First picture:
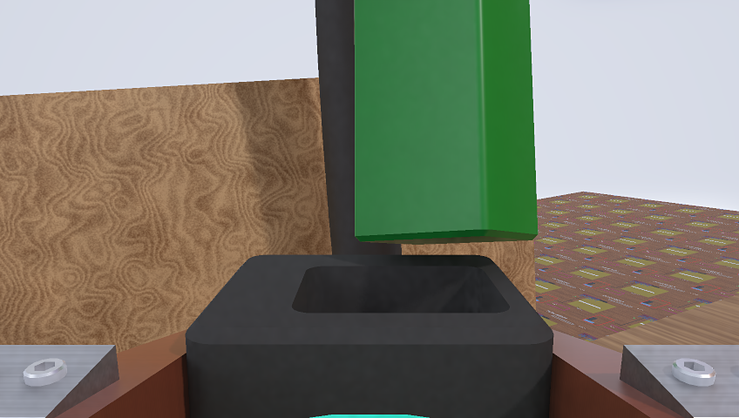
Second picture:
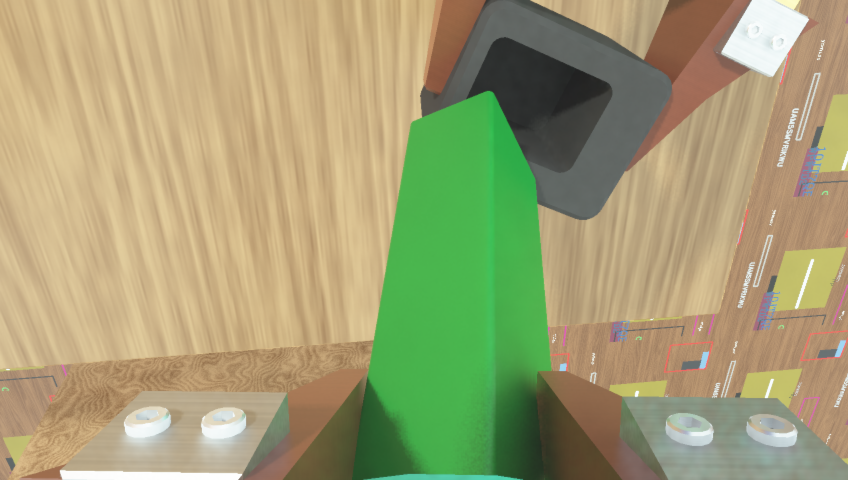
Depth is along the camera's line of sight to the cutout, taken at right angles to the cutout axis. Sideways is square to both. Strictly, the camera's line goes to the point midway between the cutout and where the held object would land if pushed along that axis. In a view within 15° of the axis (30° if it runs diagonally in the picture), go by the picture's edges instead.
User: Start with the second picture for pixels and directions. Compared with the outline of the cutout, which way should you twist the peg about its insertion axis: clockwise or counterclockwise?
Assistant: Twist it counterclockwise.
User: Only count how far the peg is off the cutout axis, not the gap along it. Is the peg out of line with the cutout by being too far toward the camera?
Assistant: No
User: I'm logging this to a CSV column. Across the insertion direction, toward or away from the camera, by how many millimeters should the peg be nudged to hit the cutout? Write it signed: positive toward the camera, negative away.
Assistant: 2
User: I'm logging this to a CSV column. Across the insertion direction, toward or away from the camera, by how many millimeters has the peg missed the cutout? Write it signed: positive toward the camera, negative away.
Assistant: -2
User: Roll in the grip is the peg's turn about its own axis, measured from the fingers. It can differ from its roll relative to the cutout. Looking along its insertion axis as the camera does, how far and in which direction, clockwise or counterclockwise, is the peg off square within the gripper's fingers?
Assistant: It's 25° counterclockwise off square in the fingers.
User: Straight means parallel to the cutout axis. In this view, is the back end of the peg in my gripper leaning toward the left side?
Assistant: Yes
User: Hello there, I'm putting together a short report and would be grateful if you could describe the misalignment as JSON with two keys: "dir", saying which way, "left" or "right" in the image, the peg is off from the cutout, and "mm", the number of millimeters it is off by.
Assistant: {"dir": "left", "mm": 20}
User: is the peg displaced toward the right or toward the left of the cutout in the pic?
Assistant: toward the left
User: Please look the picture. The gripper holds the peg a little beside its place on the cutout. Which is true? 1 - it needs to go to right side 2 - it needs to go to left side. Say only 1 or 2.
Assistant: 1
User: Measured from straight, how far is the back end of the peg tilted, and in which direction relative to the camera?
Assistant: 11°, away from the camera
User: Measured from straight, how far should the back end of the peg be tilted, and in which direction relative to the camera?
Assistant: 11°, toward the camera
